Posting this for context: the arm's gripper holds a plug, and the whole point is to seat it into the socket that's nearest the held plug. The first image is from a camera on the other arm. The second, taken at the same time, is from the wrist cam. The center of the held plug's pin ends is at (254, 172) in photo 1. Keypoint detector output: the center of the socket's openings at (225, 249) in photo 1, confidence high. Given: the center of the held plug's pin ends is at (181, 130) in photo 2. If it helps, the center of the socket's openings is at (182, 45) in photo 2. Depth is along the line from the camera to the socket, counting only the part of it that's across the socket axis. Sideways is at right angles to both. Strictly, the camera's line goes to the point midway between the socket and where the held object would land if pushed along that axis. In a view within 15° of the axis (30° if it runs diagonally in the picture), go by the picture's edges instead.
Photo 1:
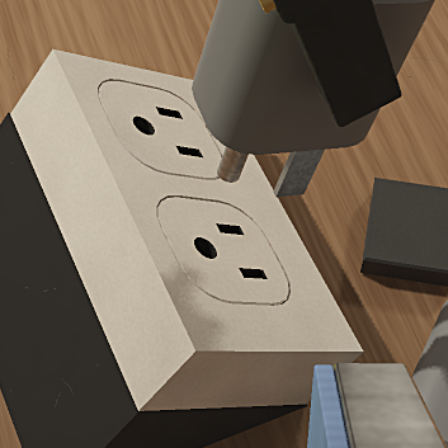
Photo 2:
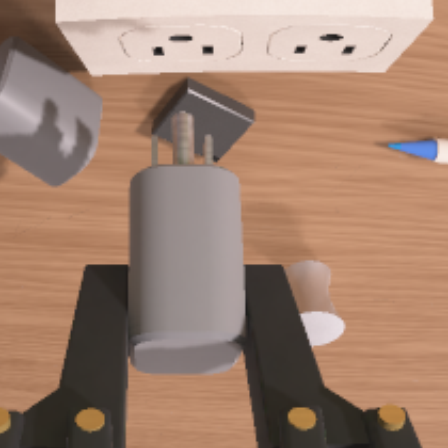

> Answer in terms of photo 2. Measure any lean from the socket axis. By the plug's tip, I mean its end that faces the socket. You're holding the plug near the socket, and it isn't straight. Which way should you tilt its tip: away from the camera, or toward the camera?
toward
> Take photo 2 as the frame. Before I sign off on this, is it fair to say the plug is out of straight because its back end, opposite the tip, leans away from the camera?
No
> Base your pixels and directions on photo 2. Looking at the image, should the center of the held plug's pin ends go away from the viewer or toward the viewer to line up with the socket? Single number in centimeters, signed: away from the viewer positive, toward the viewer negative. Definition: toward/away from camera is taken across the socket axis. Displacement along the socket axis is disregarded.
1.1
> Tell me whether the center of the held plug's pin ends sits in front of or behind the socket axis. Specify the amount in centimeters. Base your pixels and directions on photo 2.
in front, 1.1 cm
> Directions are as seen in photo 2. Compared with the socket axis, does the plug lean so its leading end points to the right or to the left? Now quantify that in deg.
0°
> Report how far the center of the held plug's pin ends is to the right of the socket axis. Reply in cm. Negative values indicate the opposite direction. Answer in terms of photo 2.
0.0
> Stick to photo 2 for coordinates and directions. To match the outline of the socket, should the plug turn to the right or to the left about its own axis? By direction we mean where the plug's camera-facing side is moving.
left
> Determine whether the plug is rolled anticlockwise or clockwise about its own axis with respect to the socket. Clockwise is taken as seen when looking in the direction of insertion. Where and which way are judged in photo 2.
clockwise
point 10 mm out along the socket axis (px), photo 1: (251, 220)
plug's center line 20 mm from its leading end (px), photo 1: (283, 101)
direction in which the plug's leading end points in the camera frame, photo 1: [-0.23, 0.59, 0.77]
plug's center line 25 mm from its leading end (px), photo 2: (183, 228)
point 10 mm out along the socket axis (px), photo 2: (182, 83)
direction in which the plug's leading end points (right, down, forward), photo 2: [0.00, -0.94, 0.34]
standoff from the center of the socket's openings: 2.4 cm
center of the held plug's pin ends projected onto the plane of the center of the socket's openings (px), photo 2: (179, 32)
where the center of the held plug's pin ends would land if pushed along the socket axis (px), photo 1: (189, 246)
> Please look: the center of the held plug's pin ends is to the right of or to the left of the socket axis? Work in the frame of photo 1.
left
